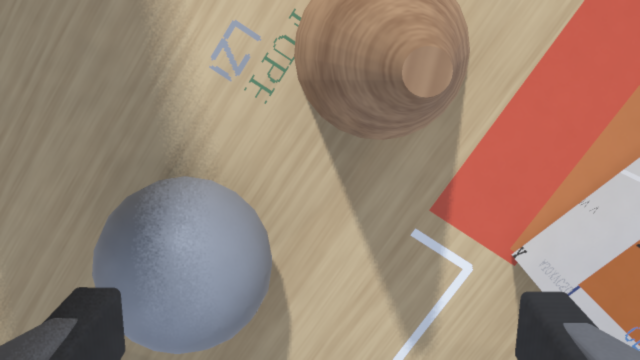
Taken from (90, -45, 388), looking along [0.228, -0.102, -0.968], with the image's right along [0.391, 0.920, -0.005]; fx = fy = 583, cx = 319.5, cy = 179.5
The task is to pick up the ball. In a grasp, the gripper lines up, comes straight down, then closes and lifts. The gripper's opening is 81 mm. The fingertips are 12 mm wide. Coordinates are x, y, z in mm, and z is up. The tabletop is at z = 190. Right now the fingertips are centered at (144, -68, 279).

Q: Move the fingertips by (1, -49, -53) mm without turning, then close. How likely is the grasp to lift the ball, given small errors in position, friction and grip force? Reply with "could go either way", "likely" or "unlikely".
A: could go either way
